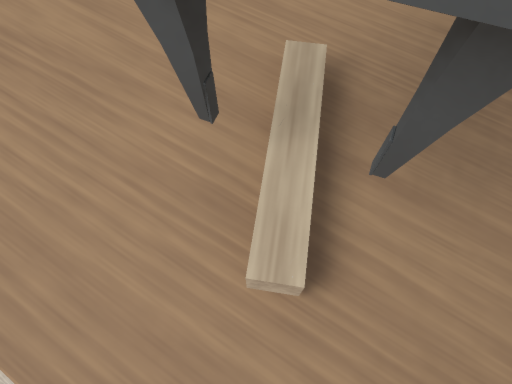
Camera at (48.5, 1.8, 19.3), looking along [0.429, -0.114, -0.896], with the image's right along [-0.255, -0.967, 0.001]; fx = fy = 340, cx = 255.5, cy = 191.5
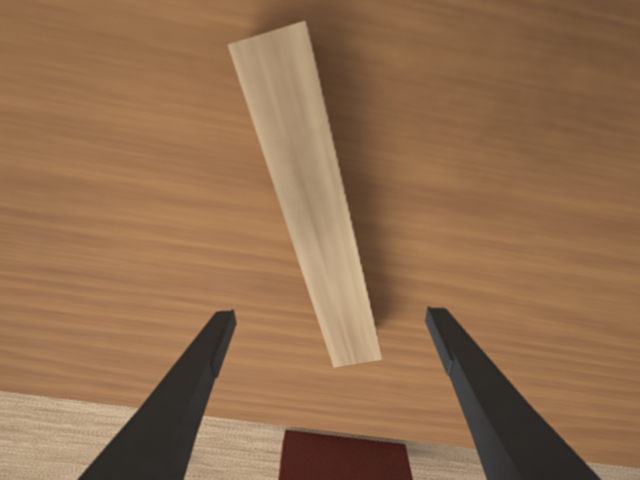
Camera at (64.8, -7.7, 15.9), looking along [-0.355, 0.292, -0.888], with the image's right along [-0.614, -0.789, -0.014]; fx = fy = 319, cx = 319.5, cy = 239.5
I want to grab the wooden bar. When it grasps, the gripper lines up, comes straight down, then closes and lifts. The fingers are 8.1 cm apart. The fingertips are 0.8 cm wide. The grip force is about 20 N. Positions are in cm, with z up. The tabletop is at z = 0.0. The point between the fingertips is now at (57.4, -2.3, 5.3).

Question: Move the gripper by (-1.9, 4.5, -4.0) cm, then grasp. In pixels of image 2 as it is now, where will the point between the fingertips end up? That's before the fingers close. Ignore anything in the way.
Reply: (289, 325)

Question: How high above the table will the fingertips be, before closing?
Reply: 1.3 cm

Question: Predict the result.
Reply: A finger hits the wooden bar on the way in.
